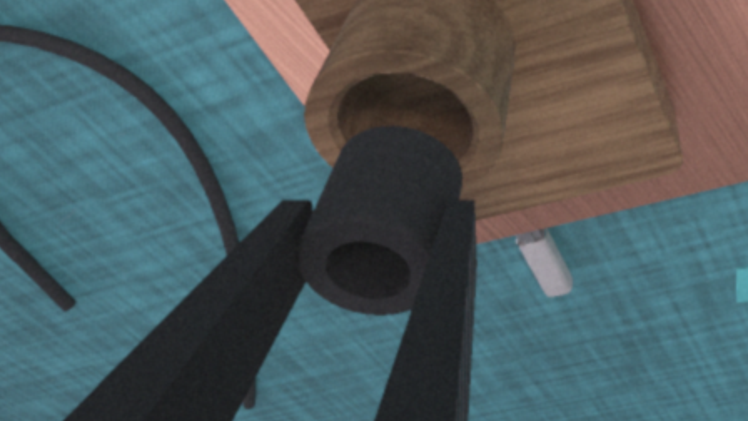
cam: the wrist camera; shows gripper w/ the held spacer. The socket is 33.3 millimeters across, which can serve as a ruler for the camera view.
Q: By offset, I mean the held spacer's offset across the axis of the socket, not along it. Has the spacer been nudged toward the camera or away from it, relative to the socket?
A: Away from it
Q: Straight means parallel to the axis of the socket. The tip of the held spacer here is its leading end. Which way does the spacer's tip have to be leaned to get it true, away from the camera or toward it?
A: Toward
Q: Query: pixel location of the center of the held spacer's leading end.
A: (400, 174)
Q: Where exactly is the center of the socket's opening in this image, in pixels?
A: (404, 131)
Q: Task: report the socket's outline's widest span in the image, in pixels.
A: 139
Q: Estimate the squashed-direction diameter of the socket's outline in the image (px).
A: 99
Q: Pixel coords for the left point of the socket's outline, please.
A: (336, 112)
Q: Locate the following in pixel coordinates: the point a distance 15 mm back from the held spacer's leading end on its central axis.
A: (383, 224)
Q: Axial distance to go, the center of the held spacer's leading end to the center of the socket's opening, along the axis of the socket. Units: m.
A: 0.0105 m
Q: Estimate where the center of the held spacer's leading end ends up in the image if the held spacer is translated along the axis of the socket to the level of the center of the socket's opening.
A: (409, 142)
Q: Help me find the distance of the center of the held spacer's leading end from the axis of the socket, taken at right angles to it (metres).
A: 0.0040
